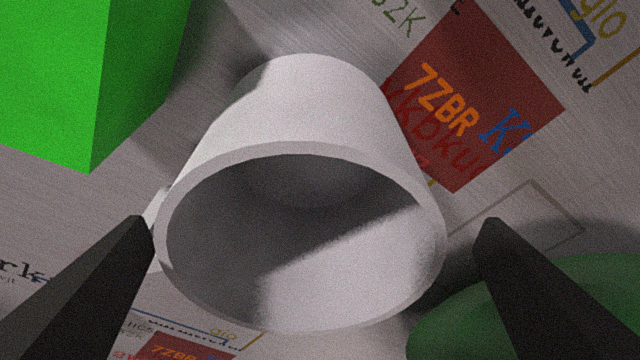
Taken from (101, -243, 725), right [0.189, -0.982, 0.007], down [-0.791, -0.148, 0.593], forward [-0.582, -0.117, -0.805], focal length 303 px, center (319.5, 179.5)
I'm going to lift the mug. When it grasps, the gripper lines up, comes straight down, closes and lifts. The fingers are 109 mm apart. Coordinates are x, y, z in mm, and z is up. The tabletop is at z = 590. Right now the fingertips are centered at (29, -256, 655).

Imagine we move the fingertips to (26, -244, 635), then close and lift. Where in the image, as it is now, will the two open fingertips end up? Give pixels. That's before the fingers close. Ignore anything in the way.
(142, 196) and (426, 198)

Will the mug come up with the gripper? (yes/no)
yes
